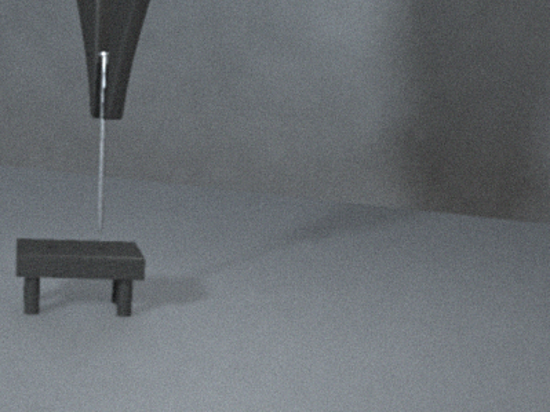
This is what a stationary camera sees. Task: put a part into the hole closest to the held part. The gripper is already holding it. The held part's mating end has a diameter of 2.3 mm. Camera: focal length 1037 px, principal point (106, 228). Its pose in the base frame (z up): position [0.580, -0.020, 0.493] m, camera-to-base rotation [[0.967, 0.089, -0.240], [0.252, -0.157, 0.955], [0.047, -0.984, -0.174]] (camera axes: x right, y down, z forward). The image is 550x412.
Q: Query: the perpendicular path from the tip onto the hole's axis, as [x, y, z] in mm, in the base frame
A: [1.4, 0.5, 0.0]
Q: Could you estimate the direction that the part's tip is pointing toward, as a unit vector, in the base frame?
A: [0.05, -0.14, -0.99]
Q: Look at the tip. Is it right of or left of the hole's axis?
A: Left
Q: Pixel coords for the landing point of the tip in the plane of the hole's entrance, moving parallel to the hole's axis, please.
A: (99, 248)
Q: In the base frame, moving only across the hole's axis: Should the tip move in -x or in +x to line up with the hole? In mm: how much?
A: 1.4 mm +x
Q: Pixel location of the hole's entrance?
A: (103, 248)
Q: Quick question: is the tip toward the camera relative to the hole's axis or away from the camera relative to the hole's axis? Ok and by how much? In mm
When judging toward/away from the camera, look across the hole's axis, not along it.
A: Unclear from this view: probably between 3.0 mm toward and 8.0 mm away. I'd look again from closer, or from another side.
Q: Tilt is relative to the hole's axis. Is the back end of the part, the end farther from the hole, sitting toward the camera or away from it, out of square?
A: Away from it
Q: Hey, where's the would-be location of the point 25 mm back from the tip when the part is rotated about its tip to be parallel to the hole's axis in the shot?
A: (103, 160)
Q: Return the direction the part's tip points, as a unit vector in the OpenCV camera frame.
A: [-0.03, 1.00, 0.02]
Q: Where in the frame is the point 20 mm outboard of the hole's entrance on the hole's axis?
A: (106, 189)
